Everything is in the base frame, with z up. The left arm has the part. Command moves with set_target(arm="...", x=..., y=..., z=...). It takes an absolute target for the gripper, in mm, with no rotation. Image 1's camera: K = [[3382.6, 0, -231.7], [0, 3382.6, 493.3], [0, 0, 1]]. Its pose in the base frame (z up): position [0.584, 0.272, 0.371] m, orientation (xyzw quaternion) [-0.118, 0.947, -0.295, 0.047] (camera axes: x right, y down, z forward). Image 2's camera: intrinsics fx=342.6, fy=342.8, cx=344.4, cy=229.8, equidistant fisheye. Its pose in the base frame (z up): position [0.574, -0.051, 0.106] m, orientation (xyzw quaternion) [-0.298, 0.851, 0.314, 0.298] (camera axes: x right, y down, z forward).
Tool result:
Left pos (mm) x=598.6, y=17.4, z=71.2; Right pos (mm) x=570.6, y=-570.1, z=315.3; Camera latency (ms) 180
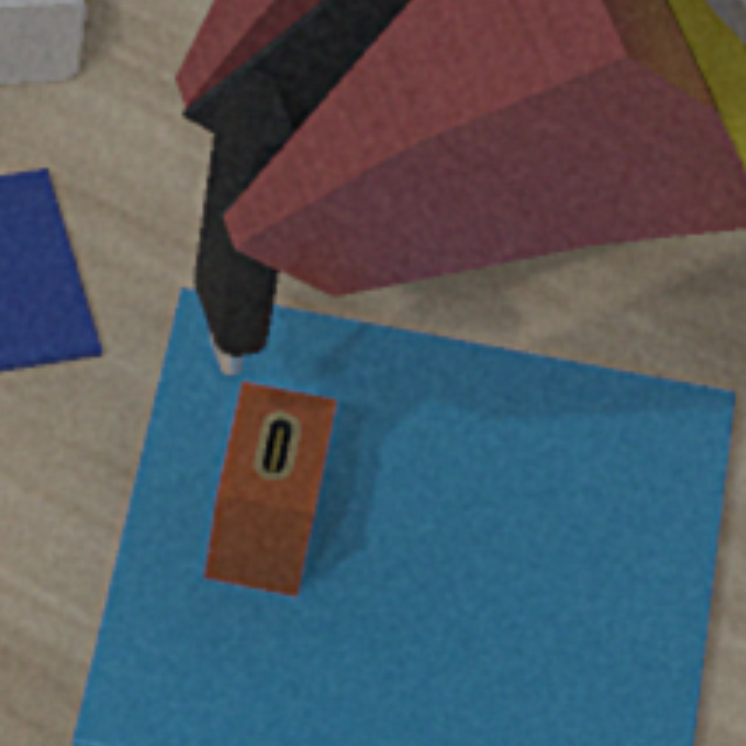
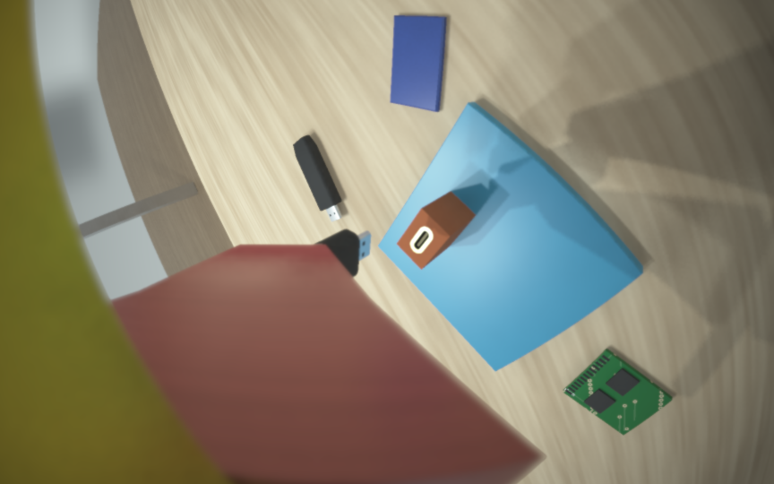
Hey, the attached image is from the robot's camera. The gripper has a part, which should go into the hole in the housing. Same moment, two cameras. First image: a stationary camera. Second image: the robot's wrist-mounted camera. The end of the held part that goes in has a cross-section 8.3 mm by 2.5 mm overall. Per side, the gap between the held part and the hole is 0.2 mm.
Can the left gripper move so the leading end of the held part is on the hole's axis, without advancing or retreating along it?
set_target(arm="left", x=590.3, y=17.3, z=71.2)
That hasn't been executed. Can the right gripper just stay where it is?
set_target(arm="right", x=570.6, y=-570.1, z=315.3)
